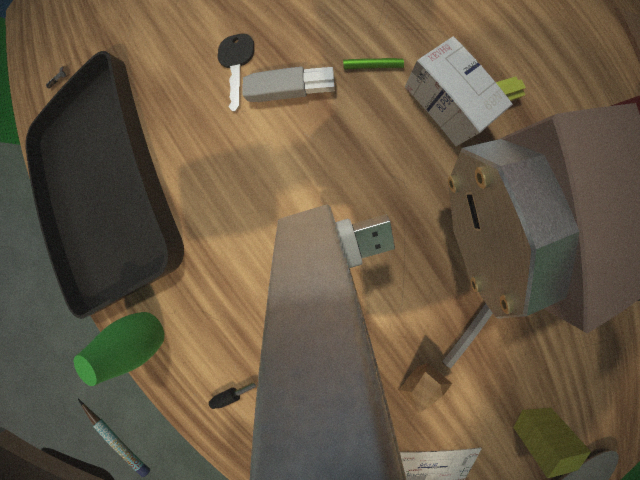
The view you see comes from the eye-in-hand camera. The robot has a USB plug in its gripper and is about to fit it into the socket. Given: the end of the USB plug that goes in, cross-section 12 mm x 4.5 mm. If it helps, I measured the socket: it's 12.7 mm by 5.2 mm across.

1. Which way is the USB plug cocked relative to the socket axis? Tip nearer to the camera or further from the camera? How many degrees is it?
0°
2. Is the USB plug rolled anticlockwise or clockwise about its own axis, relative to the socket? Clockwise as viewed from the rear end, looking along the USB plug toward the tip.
Clockwise
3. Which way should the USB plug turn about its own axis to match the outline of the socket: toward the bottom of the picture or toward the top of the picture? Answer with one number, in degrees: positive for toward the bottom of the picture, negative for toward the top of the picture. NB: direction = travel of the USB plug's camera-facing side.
-32
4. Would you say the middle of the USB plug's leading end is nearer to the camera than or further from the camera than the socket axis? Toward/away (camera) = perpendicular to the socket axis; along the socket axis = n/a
Nearer
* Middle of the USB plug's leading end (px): (391, 231)
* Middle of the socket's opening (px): (473, 211)
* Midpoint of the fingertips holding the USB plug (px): (315, 244)
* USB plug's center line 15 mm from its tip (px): (348, 244)
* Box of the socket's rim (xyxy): [466, 194, 480, 229]
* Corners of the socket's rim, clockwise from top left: (466, 194), (472, 194), (480, 229), (474, 228)
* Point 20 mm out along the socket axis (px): (423, 226)
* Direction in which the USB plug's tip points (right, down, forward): [0.95, -0.28, -0.11]
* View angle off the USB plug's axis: 83°
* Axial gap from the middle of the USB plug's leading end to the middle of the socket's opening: 32.2 mm
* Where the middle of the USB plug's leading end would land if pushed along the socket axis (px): (476, 206)
